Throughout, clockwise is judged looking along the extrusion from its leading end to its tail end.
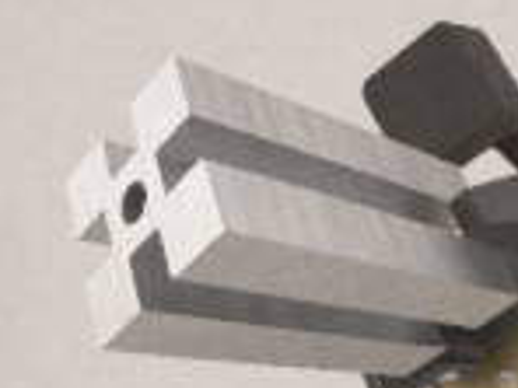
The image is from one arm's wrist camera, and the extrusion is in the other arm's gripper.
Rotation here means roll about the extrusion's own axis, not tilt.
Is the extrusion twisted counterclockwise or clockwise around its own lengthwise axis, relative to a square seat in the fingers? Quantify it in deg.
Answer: counterclockwise, 0.1°
